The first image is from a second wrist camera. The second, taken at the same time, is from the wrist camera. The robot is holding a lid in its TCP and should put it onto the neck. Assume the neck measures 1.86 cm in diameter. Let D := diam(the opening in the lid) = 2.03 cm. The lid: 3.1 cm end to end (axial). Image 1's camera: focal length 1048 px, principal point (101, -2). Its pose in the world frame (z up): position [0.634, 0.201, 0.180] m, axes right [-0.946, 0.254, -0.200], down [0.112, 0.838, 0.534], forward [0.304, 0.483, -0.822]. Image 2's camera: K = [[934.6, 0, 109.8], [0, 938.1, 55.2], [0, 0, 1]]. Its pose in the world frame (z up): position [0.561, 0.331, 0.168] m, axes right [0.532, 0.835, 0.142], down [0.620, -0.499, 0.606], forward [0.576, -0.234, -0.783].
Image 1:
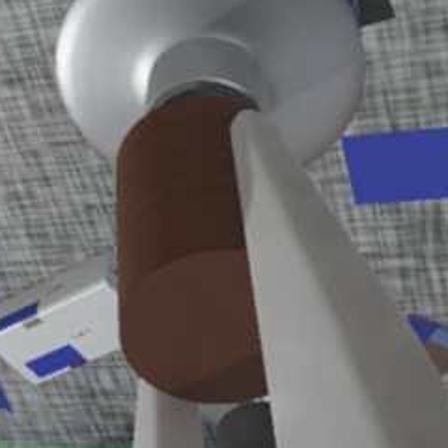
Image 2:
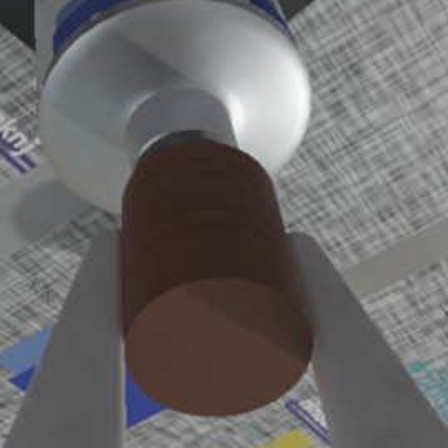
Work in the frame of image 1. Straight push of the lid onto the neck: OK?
Not yet. Swing the lid's rear end 6.7° left and 2.5° farther from the camera, pivoting on its leading end. Then slide it straight on.
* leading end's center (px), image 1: (201, 167)
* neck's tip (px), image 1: (204, 130)
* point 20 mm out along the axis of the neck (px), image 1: (200, 223)
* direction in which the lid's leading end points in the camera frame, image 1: [0.00, -0.47, 0.88]
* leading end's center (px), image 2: (198, 204)
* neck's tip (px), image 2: (187, 172)
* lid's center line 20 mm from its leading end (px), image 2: (210, 293)
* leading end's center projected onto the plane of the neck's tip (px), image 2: (191, 172)
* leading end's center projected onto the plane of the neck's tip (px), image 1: (203, 132)
